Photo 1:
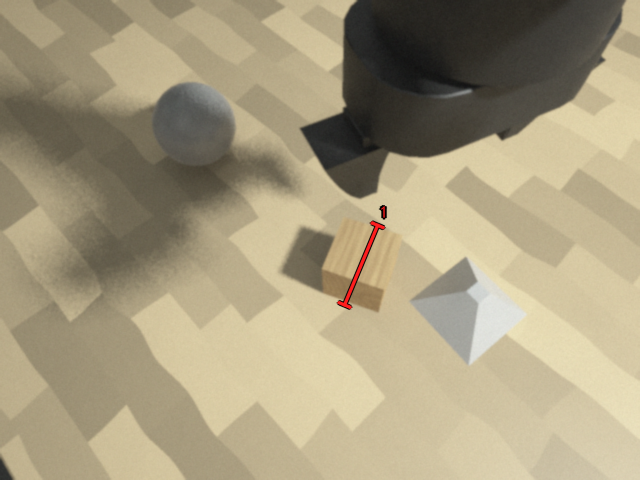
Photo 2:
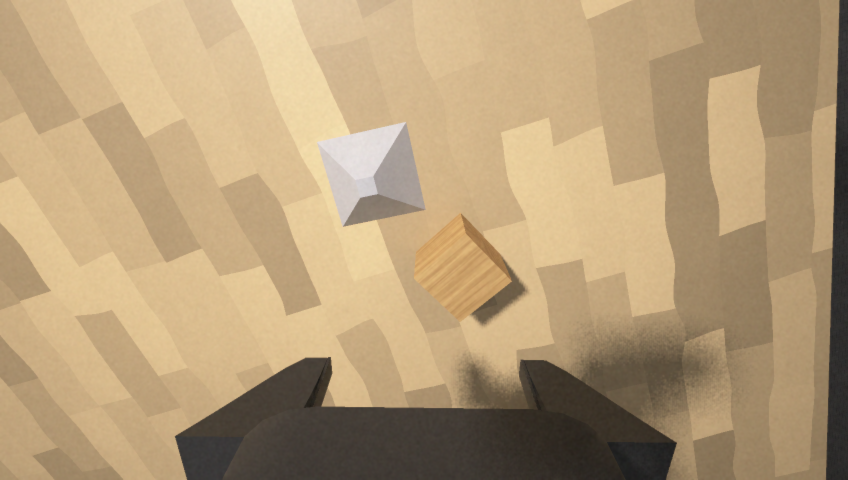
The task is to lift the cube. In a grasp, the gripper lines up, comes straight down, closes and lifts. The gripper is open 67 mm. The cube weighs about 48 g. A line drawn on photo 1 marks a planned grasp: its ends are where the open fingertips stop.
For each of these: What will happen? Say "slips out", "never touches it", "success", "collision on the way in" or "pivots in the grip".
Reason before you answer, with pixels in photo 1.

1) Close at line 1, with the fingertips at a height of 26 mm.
Open fingertips: [344, 304] and [377, 225]
Way in: clear.
The fingers overlap it by 17 mm from their tips.
Width at the pads: 42 mm
Once gripped, the pads press on it head-on.
Weight: about 48 g
Center of mass: [361, 265], 1 mm horizontally from the middle of where it's gripped
The pads can hold that.
Answer: success
